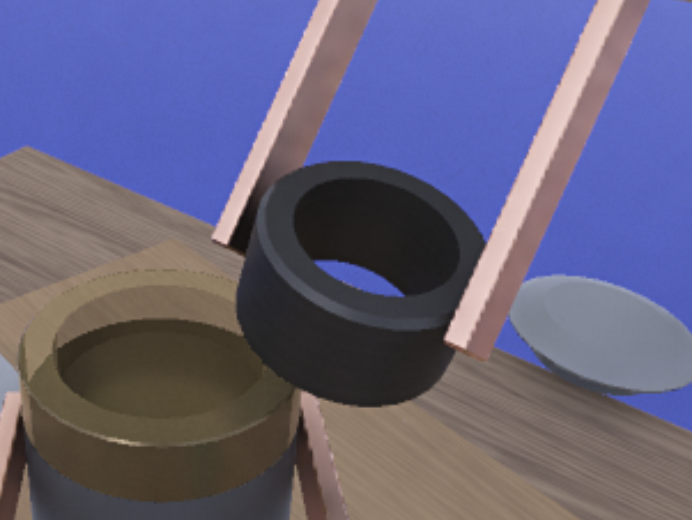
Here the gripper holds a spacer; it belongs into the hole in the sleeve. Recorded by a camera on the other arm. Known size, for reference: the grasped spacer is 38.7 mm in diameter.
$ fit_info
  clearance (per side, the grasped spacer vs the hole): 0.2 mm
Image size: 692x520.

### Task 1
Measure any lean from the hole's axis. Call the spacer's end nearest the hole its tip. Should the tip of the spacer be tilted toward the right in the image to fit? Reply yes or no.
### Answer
yes

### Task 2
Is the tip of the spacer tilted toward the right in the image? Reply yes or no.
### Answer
no

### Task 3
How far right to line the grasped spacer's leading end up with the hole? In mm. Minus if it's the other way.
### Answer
-32.0

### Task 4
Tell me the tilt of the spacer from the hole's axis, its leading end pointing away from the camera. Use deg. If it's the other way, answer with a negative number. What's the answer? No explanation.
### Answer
12

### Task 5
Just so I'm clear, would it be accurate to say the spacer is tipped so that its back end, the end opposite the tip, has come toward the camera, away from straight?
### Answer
Yes

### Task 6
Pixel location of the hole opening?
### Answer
[160, 345]

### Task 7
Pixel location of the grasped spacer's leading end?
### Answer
[343, 316]

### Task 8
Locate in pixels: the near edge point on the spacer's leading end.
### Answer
[342, 404]

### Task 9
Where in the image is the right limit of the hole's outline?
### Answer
[269, 353]

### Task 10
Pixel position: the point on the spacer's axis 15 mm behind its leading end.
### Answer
[366, 257]

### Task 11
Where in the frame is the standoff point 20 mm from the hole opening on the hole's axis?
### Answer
[160, 251]

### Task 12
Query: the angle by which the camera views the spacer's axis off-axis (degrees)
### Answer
45

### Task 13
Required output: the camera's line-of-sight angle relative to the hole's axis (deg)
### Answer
53

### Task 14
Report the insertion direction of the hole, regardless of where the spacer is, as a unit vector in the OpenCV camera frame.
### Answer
[0.01, 0.86, 0.51]

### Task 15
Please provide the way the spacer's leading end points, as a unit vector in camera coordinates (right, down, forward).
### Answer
[-0.12, 0.71, 0.69]

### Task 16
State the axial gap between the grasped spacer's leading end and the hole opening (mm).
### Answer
6.7

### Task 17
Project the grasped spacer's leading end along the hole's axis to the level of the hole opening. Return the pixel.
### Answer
[339, 346]

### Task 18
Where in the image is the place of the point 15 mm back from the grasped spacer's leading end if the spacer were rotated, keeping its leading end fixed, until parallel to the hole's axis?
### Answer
[352, 243]
